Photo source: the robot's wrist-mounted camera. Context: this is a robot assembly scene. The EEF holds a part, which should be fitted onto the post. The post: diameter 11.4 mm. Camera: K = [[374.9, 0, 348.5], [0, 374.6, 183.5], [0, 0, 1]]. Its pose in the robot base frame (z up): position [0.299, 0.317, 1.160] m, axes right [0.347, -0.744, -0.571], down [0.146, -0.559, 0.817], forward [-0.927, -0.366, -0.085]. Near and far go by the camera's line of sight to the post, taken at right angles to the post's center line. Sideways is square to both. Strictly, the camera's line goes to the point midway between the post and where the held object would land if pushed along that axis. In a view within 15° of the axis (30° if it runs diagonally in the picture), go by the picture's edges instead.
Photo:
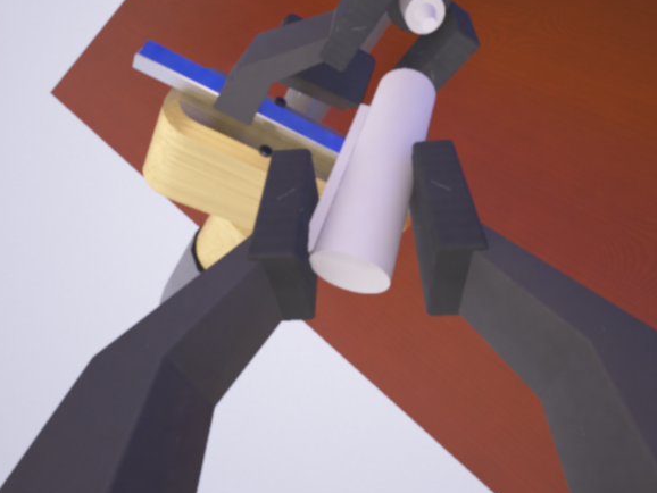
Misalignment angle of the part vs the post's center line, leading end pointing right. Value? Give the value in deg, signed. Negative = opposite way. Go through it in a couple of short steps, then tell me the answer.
Leading end at (406,93)
50 mm back along its center line: (357,246)
If it were straight, that would be at (437,232)
The difference has a component of 83.9 px left
At about 5.24 px/mm, that's 83.9 / 5.24 = 16.0 mm
Its back end leans asin(16.0 / 50) = 19° that way, so its leading end points right
Answer: +19
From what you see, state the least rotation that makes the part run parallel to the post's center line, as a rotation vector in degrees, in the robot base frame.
[6, 17, -4]
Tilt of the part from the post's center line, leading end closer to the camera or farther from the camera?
closer
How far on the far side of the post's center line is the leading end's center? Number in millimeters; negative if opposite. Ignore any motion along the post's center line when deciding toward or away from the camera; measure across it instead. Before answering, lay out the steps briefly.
Leading end at (406,93), post at (429,24)
Gap along the axis ≈ 2.6 mm
Pushed straight on, it lands at (405,88)
Its miss has a component of 51.0 px farther from the camera
Scale that way ≈ 3.49 px/mm
Offset = 51.0 / 3.49 = 14.6 mm
Answer: +14.6
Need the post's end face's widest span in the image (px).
15
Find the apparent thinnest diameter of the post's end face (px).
13
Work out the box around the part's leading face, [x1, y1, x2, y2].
[378, 68, 435, 115]
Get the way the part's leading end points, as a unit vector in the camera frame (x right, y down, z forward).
[0.29, -0.75, 0.60]
